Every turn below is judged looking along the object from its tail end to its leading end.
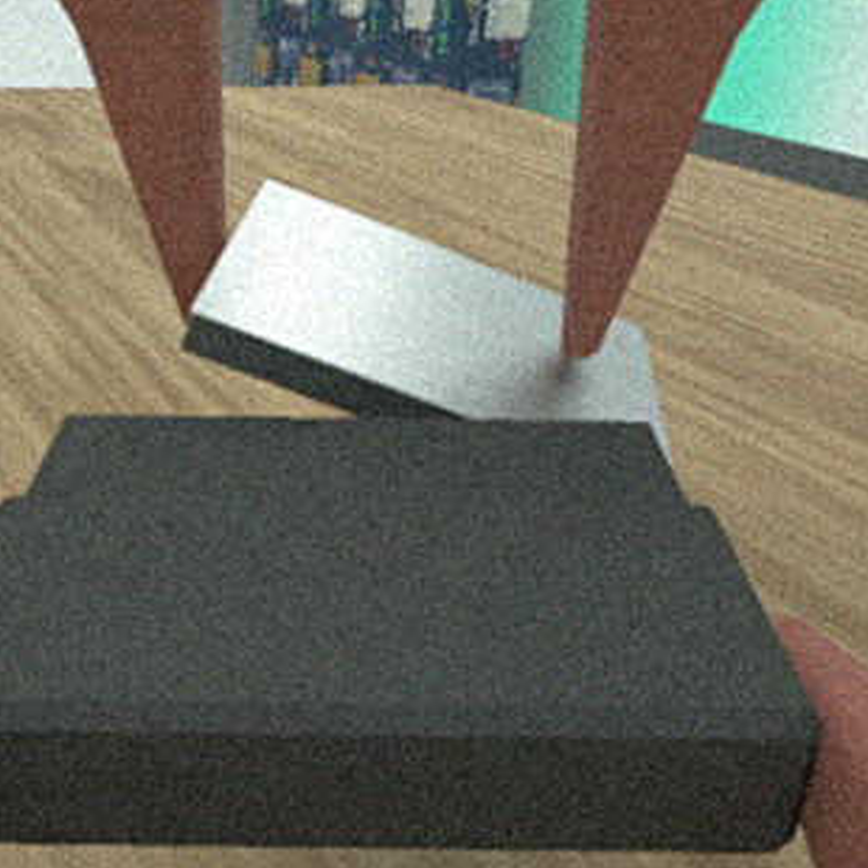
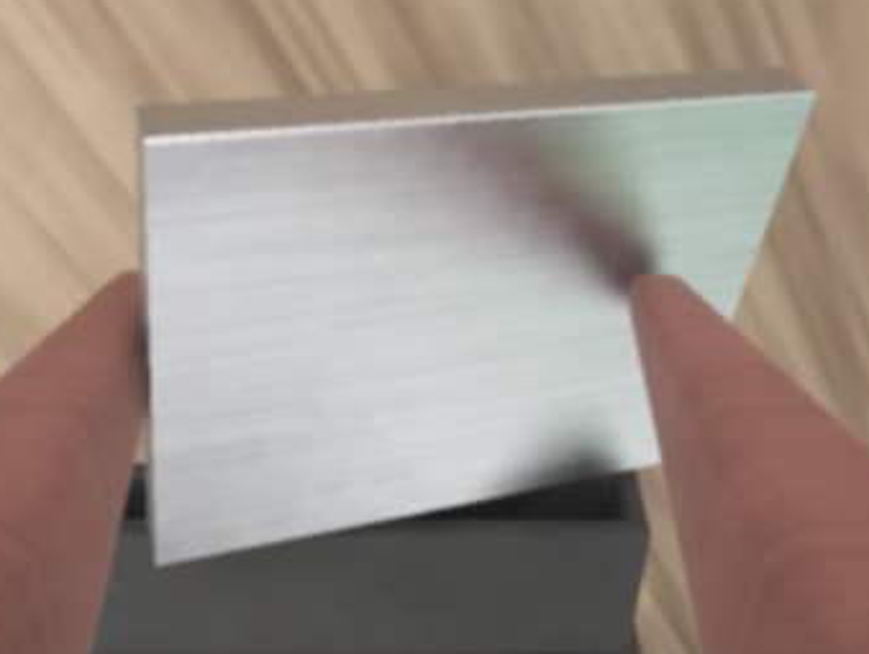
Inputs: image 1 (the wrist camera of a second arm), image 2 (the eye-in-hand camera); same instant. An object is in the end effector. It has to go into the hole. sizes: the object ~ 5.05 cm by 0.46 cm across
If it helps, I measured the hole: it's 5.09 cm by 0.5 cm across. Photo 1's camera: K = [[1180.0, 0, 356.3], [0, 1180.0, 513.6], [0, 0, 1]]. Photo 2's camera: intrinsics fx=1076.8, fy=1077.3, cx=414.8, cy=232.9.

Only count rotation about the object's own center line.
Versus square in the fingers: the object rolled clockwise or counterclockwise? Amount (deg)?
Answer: counterclockwise, 19 deg

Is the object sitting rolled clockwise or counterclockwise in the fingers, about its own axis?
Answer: counterclockwise
